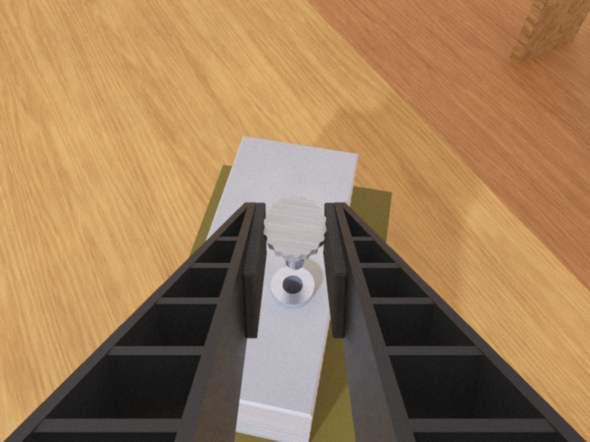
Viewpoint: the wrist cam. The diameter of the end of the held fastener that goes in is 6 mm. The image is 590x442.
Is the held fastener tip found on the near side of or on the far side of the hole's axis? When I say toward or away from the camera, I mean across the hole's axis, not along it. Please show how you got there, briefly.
Tip at [295, 260], hole at [292, 284]
Gap along the axis ≈ 8.6 mm
Pushed straight in, it lands at [294, 274]
Its miss has a component of 10.3 px to the far side
Scale that way ≈ 2.83 px/mm
Offset = 10.3 / 2.83 = 3.6 mm
=> Far side

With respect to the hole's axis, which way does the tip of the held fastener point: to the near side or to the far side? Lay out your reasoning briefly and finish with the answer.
If it were straight, the held fastener would be seen about 30° from end-on
It's seen about 11° from end-on
Its top leans 30 - 11 = 19° to the near side, so its tip points to the far side
=> Far side

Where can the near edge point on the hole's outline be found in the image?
[292, 294]

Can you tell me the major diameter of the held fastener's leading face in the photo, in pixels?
19 px

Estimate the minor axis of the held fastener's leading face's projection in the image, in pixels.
19 px

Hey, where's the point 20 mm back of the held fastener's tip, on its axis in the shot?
[295, 246]

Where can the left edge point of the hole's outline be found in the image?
[282, 284]
